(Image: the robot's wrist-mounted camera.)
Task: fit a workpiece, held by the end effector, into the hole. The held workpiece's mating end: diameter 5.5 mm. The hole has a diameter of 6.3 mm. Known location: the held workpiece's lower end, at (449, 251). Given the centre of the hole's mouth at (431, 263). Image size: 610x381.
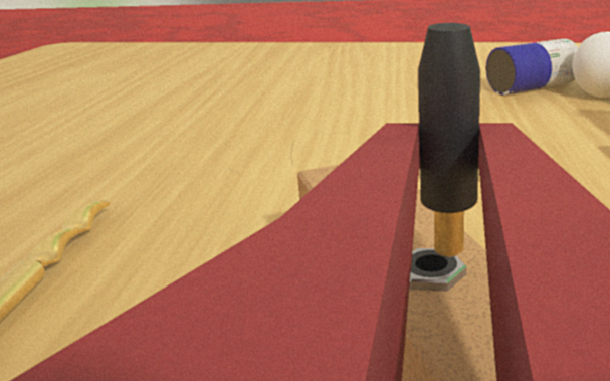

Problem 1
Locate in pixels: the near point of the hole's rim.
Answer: (431, 272)

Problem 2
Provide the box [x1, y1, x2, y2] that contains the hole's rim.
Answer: [415, 254, 448, 272]

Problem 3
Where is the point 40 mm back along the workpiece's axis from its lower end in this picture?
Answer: (449, 36)

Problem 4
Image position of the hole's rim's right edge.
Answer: (448, 263)

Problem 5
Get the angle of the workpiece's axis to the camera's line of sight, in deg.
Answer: 57°

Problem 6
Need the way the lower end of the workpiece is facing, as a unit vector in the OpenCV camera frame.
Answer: [0.00, 0.92, 0.40]

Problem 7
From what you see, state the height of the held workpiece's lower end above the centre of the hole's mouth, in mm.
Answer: 3.2 mm

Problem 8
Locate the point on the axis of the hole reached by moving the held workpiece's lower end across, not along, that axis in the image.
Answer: (431, 248)

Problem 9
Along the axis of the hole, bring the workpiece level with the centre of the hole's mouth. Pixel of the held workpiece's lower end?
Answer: (448, 266)

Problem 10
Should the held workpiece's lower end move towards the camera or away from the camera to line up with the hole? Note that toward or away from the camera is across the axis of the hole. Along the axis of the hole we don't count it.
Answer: away

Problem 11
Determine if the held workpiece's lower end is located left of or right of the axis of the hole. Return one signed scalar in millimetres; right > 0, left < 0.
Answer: 3.3

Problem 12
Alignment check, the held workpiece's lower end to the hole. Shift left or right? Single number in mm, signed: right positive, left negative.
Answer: -3.3

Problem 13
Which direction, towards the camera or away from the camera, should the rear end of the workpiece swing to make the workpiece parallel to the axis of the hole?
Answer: away

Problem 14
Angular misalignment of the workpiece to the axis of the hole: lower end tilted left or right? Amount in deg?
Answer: right, 1°
